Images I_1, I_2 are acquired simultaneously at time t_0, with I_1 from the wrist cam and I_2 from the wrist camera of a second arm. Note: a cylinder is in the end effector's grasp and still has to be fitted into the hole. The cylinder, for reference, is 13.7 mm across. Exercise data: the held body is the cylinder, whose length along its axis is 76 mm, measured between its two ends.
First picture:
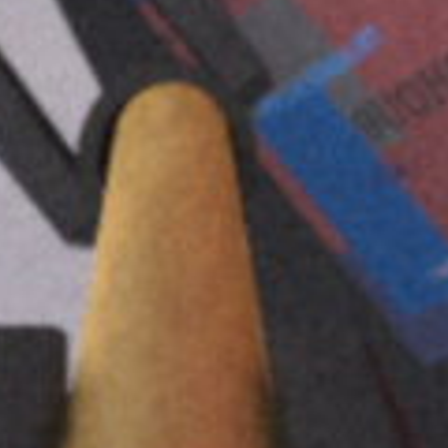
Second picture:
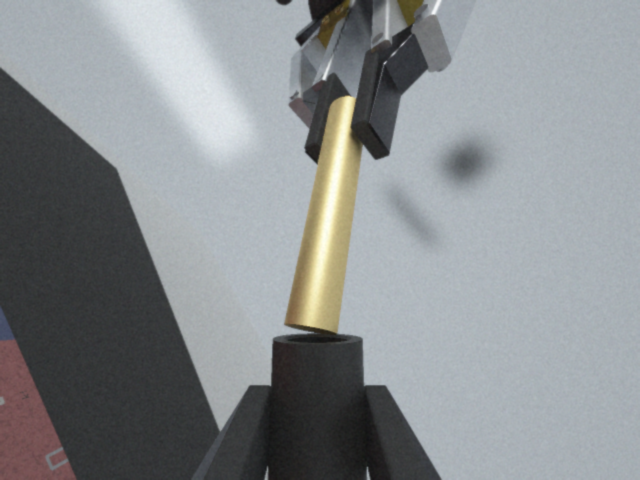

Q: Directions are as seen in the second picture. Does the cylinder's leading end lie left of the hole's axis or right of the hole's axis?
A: Left
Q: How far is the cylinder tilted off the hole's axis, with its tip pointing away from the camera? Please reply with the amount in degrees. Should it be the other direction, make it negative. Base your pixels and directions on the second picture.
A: -11
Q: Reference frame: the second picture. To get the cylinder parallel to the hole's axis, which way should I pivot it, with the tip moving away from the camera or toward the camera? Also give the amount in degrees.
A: Away, 11°
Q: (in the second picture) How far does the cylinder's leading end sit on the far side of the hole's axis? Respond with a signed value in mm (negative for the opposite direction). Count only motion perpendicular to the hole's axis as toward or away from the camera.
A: -1
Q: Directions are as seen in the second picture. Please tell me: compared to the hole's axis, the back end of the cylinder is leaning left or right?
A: Right
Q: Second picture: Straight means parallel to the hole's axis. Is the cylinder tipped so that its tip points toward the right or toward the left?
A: Its tip points toward the left.
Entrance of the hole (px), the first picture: [167, 156]
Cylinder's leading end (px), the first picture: [172, 139]
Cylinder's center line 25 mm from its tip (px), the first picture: [172, 216]
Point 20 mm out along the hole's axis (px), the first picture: [166, 166]
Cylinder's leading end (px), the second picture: [310, 329]
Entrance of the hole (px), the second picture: [317, 337]
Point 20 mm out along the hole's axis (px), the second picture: [317, 260]
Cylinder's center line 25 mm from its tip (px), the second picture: [326, 240]
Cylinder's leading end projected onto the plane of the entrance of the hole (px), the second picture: [310, 338]
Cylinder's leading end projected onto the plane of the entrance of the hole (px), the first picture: [172, 138]
